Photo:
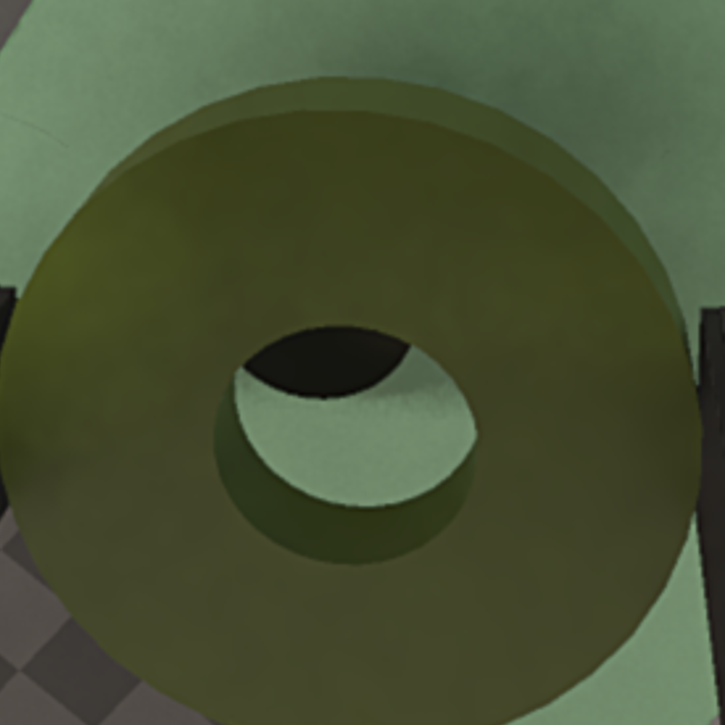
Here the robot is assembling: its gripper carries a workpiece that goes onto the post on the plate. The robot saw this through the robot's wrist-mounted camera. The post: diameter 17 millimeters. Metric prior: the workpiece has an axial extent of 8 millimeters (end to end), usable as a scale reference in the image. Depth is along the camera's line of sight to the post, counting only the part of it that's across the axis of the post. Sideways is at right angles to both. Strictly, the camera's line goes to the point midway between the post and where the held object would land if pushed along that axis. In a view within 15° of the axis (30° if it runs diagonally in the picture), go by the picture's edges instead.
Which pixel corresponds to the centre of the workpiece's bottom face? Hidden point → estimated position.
x=359, y=394
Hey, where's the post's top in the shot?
x=312, y=301
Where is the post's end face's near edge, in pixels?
x=354, y=211
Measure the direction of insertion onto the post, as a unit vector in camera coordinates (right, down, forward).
[0.13, -0.25, 0.96]
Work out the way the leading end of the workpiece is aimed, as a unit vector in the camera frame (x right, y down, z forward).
[0.06, -0.25, 0.97]
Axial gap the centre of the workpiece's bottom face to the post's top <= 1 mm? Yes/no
No
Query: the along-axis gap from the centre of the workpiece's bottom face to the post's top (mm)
9.6 mm
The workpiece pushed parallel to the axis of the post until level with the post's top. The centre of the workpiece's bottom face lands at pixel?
x=383, y=335
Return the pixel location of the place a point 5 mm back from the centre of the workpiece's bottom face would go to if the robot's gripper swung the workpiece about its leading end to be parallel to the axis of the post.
x=344, y=428
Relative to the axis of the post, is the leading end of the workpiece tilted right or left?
Left
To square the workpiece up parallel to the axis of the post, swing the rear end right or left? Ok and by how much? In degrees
Left, 4°
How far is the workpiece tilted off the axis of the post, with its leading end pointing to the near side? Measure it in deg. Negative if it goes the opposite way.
-2
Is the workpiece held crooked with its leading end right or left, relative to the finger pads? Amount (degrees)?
0°
